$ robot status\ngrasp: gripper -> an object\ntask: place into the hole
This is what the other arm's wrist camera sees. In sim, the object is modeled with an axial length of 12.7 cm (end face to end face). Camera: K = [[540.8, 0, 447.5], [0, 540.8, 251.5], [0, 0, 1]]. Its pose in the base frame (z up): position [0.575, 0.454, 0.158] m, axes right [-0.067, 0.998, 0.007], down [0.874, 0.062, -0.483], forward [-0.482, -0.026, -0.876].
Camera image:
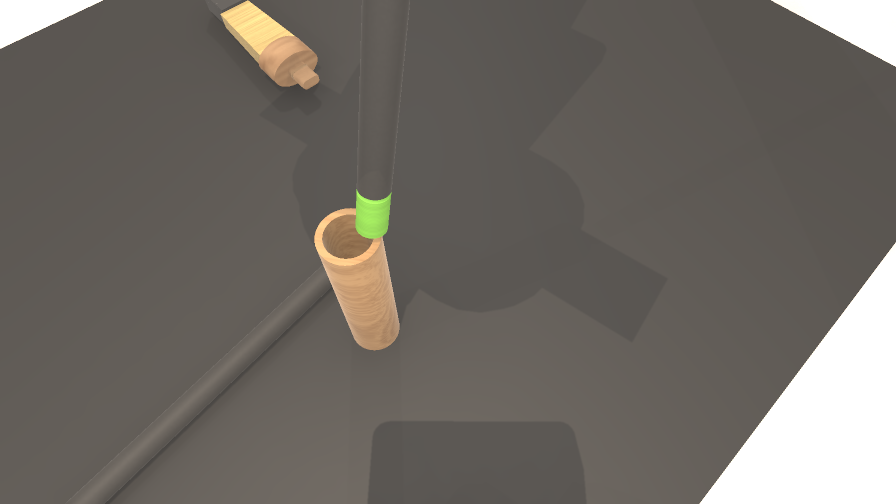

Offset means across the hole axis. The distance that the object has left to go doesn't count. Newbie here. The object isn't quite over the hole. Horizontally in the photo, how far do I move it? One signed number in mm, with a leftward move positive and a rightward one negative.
+5.3 mm
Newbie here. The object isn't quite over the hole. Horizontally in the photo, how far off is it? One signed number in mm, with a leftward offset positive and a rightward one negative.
-5.3 mm
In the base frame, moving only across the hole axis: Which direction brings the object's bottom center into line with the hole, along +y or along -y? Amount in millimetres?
5.1 mm -y
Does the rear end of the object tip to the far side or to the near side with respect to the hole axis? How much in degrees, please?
8° to the far side
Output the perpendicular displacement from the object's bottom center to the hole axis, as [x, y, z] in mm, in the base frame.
[1.6, -5.1, 0.0]
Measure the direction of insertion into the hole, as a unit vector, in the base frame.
[0.00, 0.00, -1.00]
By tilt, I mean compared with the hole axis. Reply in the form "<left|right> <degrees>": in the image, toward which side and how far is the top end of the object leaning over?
right 11
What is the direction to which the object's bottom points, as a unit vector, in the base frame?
[0.19, -0.13, -0.97]
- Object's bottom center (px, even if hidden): [371, 229]
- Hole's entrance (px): [348, 236]
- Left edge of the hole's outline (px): [322, 242]
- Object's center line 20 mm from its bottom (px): [375, 160]
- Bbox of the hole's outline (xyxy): [322, 214, 373, 258]
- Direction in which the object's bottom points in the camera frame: [-0.15, 0.63, 0.76]
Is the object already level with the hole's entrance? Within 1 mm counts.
Yes
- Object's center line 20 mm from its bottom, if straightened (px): [359, 173]
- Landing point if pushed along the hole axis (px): [372, 231]
